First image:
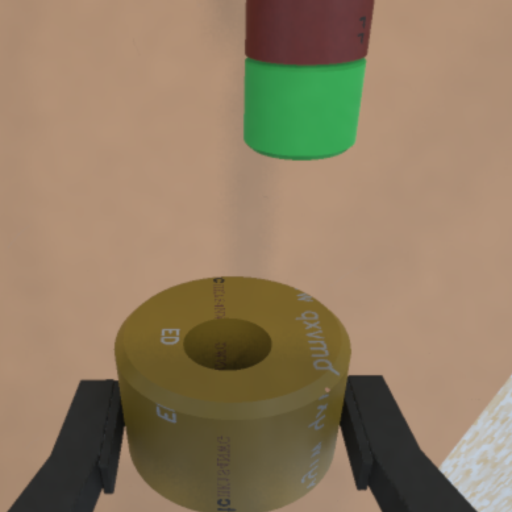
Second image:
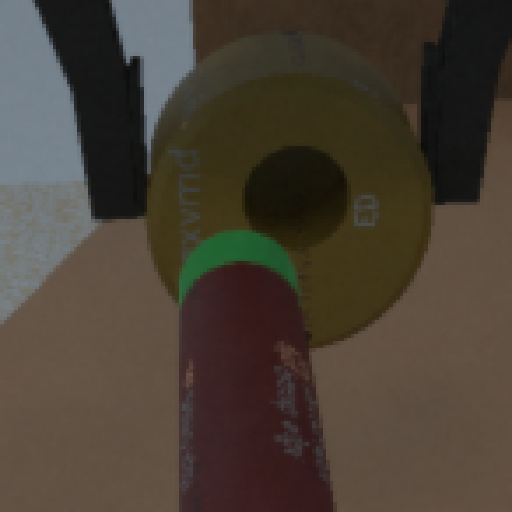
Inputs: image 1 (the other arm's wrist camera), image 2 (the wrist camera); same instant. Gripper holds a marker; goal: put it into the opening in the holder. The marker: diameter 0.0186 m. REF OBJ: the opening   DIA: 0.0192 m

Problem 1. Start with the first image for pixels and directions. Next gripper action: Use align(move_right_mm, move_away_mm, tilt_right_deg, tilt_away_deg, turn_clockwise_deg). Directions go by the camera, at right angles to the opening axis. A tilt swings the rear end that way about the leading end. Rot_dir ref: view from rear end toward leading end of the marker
align(-11.9, 0.2, 0, 0, 0)
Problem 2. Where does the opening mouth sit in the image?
(227, 342)
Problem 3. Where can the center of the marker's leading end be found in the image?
(298, 144)
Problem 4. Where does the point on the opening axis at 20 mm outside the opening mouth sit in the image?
(227, 259)
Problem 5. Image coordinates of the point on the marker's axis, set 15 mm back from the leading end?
(306, 43)
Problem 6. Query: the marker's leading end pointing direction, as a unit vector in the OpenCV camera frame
[0.02, 0.79, 0.61]
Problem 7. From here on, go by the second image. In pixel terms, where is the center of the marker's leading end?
(237, 285)
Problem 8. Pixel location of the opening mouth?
(296, 199)
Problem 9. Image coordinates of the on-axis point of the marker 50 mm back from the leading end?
(249, 433)
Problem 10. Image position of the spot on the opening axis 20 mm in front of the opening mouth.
(303, 239)
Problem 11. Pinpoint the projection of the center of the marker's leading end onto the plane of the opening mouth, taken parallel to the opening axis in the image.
(230, 194)
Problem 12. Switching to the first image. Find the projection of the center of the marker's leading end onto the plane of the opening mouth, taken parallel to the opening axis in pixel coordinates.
(283, 345)
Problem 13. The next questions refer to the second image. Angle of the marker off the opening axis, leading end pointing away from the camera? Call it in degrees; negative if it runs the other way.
0
